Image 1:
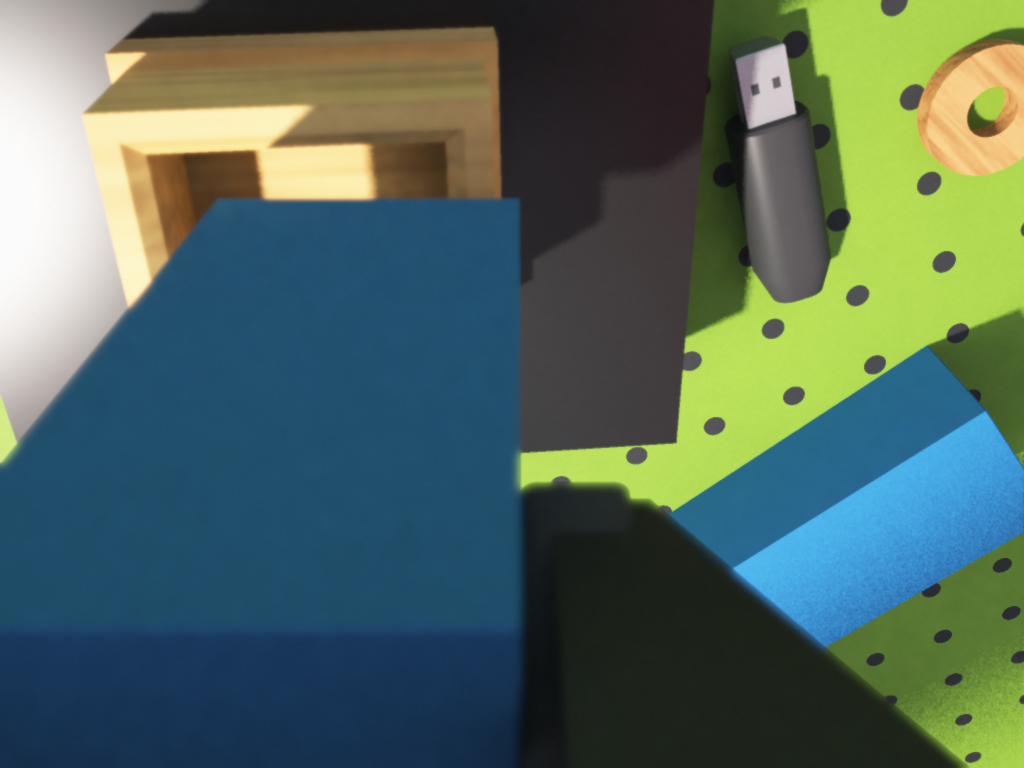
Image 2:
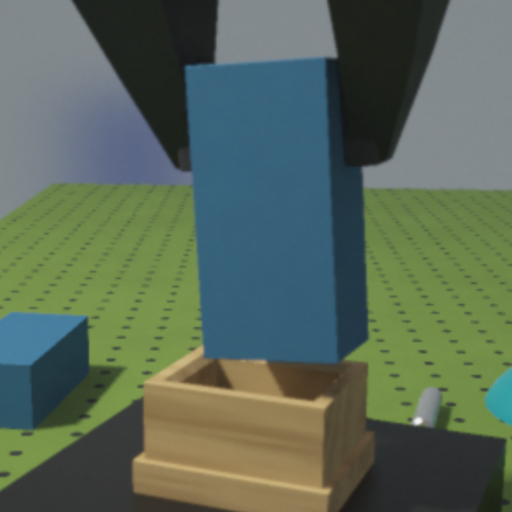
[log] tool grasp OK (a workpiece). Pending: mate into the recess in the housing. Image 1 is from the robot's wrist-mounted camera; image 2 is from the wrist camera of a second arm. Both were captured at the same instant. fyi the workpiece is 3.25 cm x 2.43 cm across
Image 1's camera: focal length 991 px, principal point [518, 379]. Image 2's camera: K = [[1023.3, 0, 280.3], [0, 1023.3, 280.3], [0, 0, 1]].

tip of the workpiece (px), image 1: [376, 300]
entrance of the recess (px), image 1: [310, 258]
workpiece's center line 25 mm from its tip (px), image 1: [342, 413]
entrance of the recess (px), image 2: [260, 372]
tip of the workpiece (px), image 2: [288, 349]
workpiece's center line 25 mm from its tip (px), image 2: [282, 244]
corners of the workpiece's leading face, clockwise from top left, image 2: [203, 358], [245, 336], [369, 340], [337, 364]
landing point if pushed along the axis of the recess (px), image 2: [287, 379]
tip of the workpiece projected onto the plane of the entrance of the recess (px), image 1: [378, 273]

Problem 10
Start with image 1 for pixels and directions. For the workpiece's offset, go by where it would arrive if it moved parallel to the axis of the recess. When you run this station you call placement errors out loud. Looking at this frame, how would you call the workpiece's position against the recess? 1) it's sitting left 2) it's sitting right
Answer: 2

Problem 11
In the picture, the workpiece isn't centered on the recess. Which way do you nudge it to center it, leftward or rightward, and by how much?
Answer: Leftward, 8 mm

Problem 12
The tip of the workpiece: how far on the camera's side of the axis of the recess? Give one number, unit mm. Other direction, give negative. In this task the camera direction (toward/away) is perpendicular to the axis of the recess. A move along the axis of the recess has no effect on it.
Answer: 0

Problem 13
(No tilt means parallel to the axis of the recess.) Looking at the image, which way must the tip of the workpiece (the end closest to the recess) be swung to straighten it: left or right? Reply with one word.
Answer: left

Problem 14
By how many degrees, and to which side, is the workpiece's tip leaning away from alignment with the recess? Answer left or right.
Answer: 5 degrees, right

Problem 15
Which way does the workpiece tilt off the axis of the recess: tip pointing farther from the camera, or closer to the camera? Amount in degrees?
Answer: 1 deg farther

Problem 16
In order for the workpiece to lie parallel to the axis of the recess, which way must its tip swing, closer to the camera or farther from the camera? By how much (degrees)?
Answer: 1 deg closer

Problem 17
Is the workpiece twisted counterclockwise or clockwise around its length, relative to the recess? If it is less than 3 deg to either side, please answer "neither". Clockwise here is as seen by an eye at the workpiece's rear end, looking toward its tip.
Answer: neither

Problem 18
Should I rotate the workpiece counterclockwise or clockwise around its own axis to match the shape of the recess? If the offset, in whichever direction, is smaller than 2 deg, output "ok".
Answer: ok
